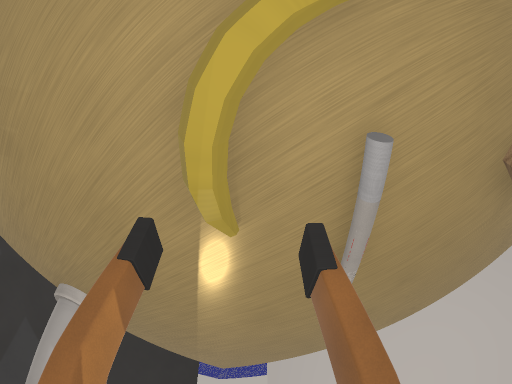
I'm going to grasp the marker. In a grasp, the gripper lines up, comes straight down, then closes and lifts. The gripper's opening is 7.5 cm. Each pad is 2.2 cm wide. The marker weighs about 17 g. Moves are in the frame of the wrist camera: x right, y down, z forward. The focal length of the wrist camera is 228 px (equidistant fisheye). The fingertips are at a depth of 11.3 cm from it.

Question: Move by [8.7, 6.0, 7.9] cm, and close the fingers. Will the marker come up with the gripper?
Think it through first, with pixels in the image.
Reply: Open fingertips: [295, 284] and [369, 278]
Their height above the table: 0.6 cm
Way in: clear.
The fingers overlap it by 1.0 cm from their tips.
Width at the pads: 1.5 cm
Once gripped, the pads press on it head-on.
Weight: about 17 g
Center of mass: [360, 228], 6.7 cm horizontally from the middle of where it's gripped
The pads can hold that.
Answer: Yes.
